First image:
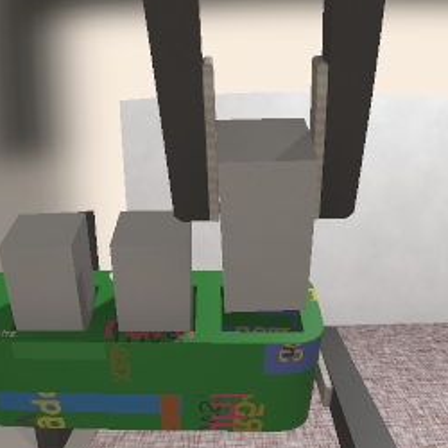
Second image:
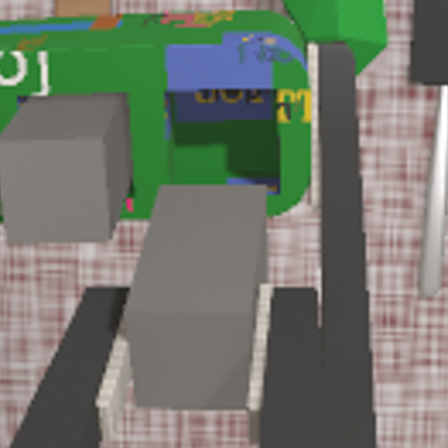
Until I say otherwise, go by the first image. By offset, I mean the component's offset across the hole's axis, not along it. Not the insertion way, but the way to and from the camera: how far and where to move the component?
8.6 mm farther from the camera
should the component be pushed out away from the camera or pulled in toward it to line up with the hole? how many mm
pushed out away from the camera, 8.6 mm
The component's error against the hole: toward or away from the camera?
Toward
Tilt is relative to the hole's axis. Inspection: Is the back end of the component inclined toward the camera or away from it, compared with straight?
The back end is inclined 9° toward the camera.
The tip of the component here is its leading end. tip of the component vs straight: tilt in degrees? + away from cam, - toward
+9°
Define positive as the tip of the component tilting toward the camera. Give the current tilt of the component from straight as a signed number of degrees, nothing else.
-9
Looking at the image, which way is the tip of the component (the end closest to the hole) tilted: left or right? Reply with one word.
right
